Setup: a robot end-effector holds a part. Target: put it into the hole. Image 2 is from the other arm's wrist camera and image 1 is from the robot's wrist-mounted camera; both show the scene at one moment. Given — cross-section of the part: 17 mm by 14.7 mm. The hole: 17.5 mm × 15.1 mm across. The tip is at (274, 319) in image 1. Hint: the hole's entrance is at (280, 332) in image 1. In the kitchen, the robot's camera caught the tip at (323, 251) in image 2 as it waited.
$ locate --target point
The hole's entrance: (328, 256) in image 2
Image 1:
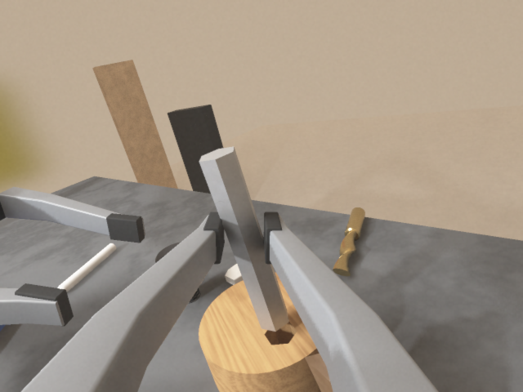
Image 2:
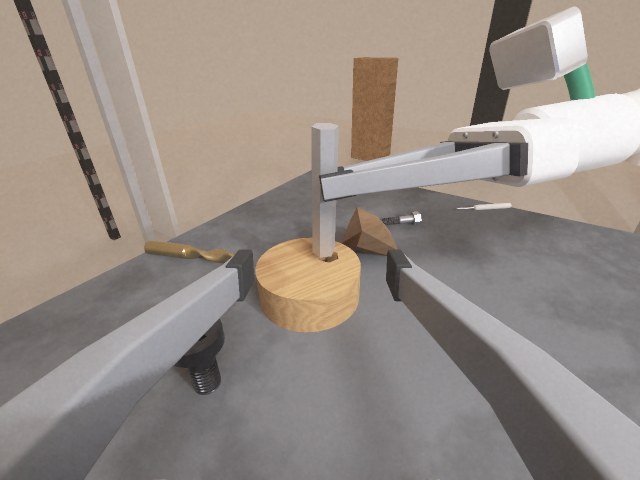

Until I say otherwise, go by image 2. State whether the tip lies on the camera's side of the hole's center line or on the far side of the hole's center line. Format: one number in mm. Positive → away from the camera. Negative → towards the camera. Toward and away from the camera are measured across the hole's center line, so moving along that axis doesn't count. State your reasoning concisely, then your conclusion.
Image 2: tip at (323, 251), hole at (328, 256)
Image 1: tip at (274, 319), hole at (280, 332)
Let g be the gap along the axis, d the offset away from image 2's camera, and s the offset to the right in image 2
s ≈ -3.2 mm
In image 2 it looks 3.8 mm out along the axis: 0.83 g + 0.56 d = 3.8
In image 1 it looks -1.2 mm across the axis (right is positive): 0.95 d - 0.3 s = -1.2
Solving: g = 6.1 mm, d = -2.3 mm
=> -2.3

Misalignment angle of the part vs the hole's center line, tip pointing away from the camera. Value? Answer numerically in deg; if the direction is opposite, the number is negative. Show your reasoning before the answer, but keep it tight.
Tip at (323, 251)
50 mm back along its center line: (324, 190)
If it were straight, that would be at (322, 189)
The difference has a component of 1.2 px towards the camera
At about 0.58 px/mm, that's 1.2 / 0.58 = 2.1 mm
Its top leans asin(2.1 / 50) = 2° that way, so its tip points away from the camera
=> 2

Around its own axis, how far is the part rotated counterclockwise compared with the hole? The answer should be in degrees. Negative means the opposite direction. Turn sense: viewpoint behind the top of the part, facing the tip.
-23

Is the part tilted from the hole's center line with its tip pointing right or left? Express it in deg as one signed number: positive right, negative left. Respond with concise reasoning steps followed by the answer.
Tip at (323, 251)
50 mm back along its center line: (324, 190)
If it were straight, that would be at (322, 189)
The difference has a component of 2.0 px right
At about 1.48 px/mm, that's 2.0 / 1.48 = 1.4 mm
Its top leans asin(1.4 / 50) = 2° that way, so its tip points left
=> -2
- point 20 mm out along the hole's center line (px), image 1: (272, 302)
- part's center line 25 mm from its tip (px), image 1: (261, 281)
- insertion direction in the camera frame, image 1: [0.24, 0.90, 0.36]
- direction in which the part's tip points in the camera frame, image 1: [0.28, 0.88, 0.37]
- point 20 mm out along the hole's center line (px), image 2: (327, 233)
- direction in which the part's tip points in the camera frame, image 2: [-0.02, 0.84, 0.55]
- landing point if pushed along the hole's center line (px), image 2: (323, 257)
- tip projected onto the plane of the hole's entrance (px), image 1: (276, 328)

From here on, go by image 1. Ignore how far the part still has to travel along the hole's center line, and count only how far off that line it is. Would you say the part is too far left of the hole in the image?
Yes

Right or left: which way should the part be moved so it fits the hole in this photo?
right
